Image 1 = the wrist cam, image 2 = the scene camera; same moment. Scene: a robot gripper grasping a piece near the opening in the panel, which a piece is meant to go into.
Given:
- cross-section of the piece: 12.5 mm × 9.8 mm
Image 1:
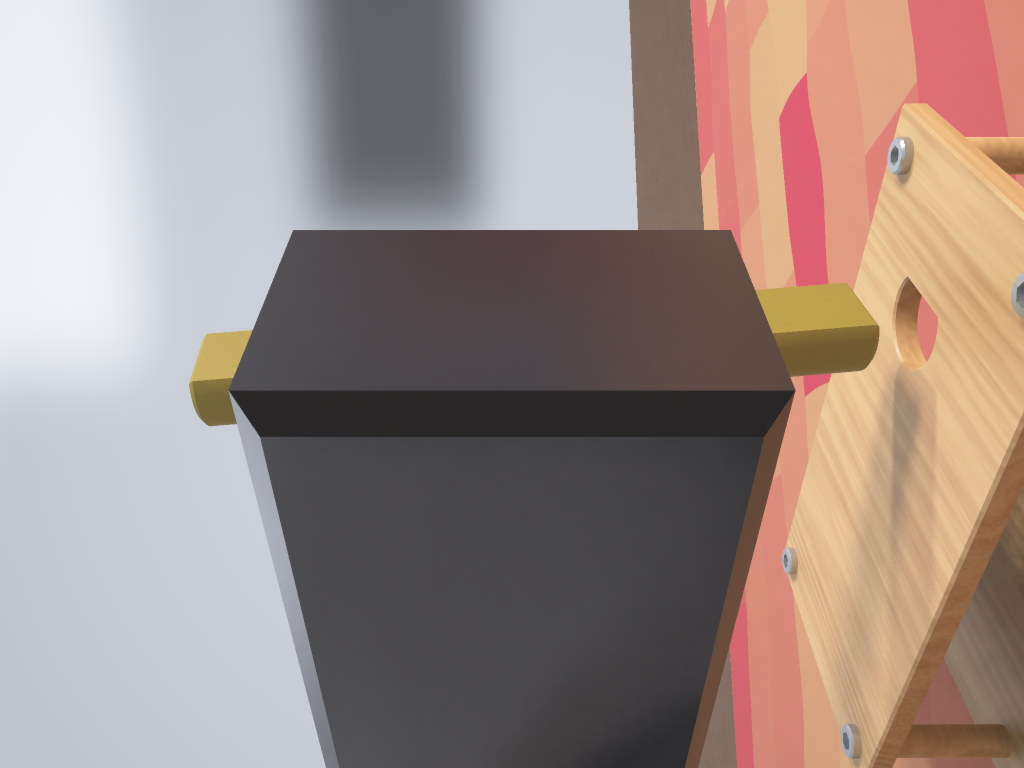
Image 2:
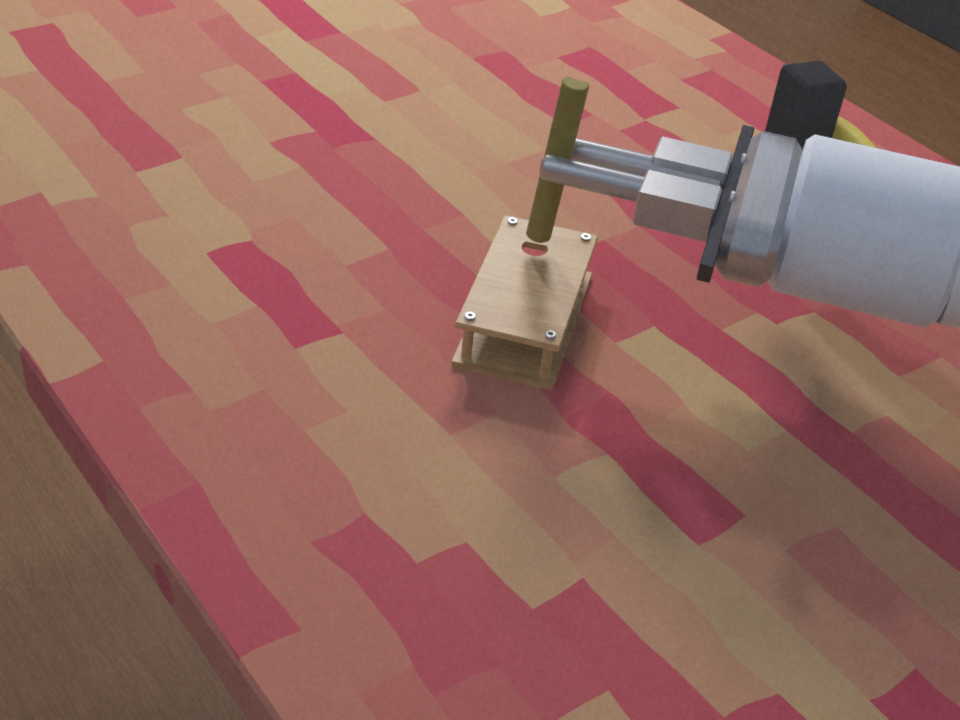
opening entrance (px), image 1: (913,321)
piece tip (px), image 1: (859,324)
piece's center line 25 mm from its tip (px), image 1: (677,339)
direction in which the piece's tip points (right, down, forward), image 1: [1.00, -0.08, 0.05]
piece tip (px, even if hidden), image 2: (538,235)
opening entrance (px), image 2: (534,247)
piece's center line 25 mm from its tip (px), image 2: (548,195)
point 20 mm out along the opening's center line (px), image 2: (539,214)
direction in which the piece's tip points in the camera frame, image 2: [-0.16, 0.71, 0.68]
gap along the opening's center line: 8 mm
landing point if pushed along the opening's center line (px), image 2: (536,248)
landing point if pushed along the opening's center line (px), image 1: (916,324)

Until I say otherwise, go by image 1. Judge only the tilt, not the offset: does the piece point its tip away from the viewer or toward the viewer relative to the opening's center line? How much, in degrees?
3° away

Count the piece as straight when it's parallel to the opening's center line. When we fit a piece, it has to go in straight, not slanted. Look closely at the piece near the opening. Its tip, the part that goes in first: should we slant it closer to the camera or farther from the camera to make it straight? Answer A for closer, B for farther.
A

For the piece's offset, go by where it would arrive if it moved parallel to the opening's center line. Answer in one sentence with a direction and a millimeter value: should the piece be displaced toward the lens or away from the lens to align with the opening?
It should be displaced 1 mm away from the lens.

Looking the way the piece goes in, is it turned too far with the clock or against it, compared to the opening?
With it

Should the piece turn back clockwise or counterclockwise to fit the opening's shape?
counterclockwise

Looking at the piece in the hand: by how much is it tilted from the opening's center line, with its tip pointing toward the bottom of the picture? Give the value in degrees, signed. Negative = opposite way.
-5

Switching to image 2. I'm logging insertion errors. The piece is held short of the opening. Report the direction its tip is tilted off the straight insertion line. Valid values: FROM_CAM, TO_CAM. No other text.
FROM_CAM

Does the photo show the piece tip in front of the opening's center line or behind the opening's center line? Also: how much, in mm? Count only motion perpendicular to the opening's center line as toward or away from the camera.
0 mm
